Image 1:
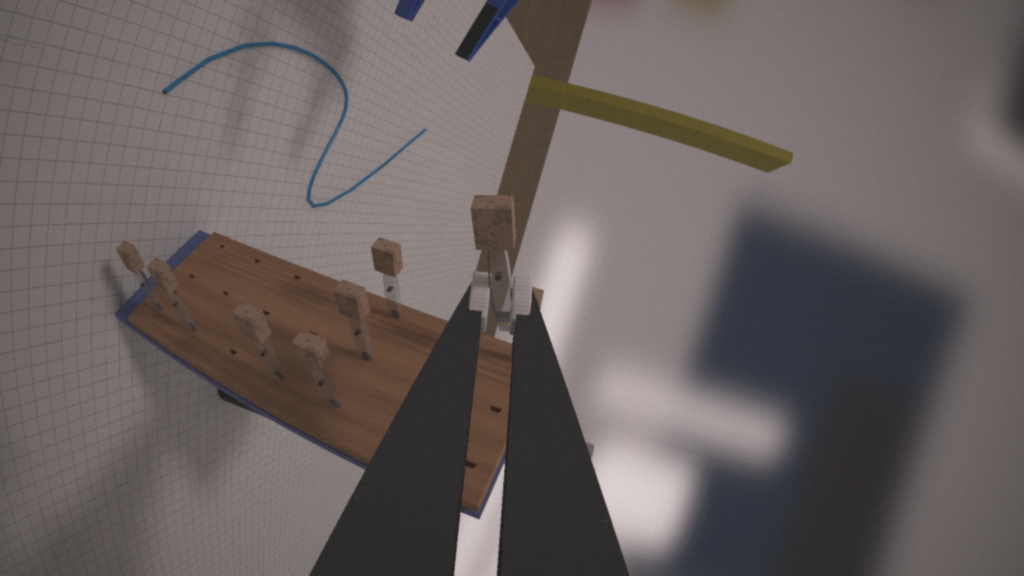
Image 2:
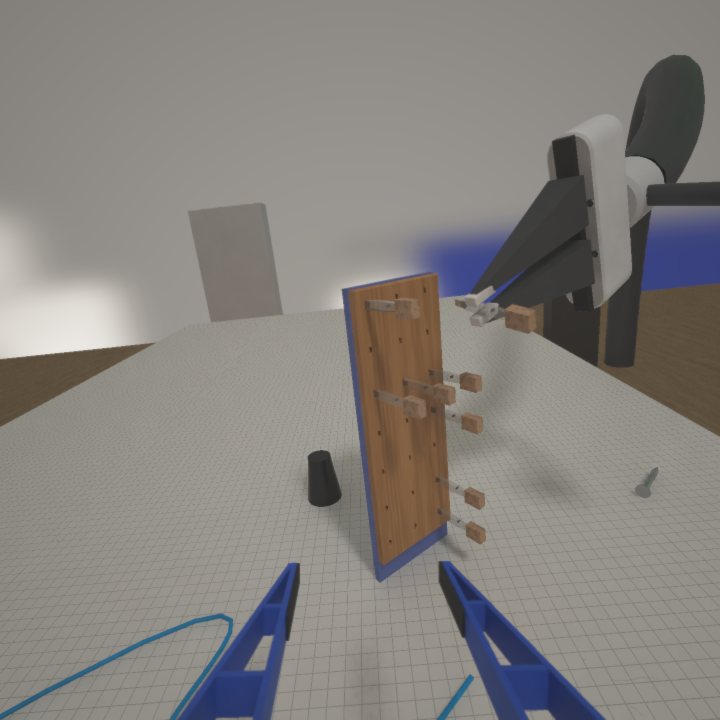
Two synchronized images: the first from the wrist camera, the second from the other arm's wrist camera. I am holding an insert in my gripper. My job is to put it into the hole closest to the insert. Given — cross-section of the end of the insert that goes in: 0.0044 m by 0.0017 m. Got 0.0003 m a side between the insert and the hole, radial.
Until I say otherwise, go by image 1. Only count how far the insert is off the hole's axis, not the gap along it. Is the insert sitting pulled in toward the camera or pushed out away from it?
Pushed out away from the camera, 1 mm.

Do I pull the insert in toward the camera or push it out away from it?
Pull it in toward the camera, 1 mm.

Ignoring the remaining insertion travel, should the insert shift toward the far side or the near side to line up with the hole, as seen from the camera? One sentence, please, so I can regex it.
It should shift toward the near side.

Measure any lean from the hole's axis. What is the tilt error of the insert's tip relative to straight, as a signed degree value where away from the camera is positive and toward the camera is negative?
-3°

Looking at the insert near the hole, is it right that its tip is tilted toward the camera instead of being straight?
Yes

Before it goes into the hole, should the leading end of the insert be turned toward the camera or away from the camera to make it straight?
away

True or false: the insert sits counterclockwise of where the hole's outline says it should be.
True.

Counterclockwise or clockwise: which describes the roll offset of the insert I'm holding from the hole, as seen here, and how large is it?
Counterclockwise, 15°.

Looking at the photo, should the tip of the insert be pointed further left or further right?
It should be pointed further left.

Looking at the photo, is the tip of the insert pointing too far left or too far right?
It's pointing too far right.

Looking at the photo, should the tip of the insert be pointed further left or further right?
It should be pointed further left.
